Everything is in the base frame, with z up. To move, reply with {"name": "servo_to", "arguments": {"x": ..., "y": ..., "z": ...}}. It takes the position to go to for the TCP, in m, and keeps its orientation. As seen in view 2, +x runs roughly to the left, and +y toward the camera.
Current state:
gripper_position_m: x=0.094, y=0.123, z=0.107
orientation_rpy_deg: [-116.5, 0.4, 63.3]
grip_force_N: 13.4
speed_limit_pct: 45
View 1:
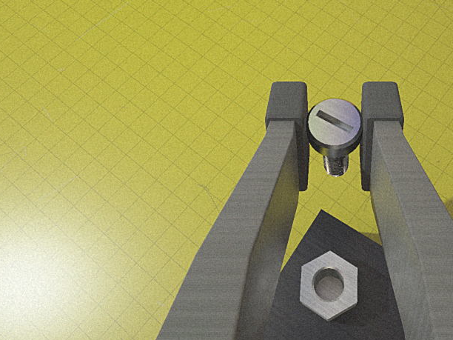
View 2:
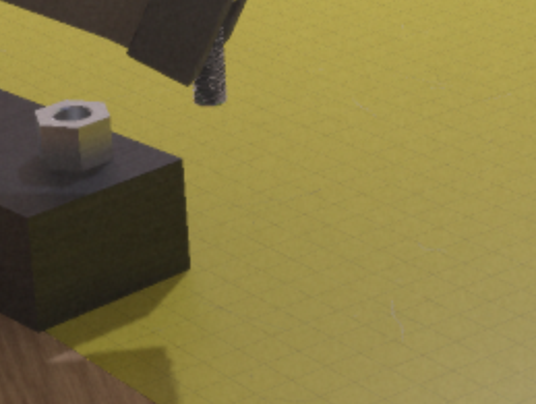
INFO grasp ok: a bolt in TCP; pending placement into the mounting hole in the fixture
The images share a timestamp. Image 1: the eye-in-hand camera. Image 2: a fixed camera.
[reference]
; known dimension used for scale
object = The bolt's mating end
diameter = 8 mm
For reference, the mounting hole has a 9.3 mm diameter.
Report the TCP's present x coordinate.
0.094
